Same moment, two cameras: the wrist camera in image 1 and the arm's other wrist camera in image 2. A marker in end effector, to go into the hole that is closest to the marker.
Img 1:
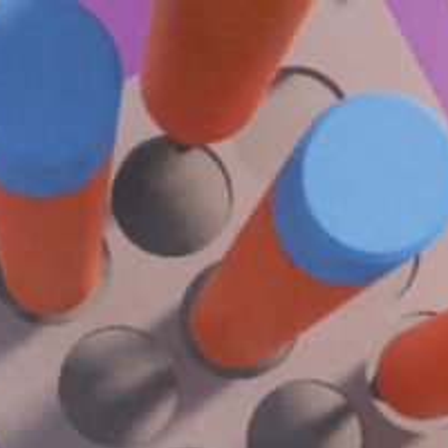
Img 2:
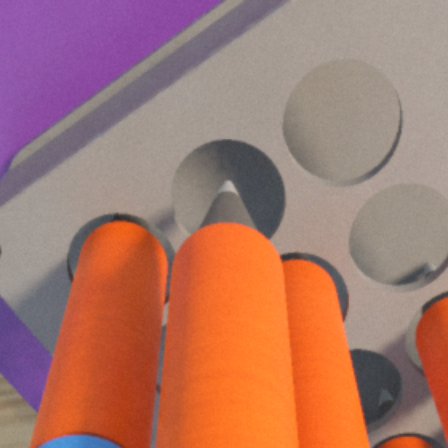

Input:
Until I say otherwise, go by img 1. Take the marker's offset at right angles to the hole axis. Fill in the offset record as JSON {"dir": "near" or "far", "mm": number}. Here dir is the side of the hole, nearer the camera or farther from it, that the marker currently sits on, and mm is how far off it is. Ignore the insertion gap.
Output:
{"dir": "far", "mm": 5.5}
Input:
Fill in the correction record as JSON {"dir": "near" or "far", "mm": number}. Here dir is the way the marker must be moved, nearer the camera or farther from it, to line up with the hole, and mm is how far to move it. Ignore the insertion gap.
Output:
{"dir": "near", "mm": 5.5}
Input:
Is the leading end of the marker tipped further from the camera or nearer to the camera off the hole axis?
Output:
further
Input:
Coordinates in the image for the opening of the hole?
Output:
(171, 196)
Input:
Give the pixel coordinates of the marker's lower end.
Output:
(177, 151)
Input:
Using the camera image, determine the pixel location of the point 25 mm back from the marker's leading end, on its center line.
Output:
(192, 107)
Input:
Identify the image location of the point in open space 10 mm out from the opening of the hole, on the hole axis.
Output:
(177, 180)
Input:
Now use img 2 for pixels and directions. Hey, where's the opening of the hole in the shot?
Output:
(228, 200)
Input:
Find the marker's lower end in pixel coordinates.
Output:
(227, 185)
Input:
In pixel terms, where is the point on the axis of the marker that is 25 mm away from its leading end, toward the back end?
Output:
(227, 243)
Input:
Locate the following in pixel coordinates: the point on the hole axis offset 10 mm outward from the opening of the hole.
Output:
(228, 218)
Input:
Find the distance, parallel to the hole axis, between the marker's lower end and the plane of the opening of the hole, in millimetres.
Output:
8.3 mm
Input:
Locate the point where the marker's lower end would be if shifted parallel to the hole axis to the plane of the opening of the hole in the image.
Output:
(227, 170)
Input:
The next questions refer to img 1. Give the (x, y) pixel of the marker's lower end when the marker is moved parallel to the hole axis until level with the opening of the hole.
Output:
(173, 165)
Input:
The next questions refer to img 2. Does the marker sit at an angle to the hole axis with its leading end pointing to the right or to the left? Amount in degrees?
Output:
right, 1°
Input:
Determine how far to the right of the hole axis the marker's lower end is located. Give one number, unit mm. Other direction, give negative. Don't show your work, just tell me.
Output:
0.0
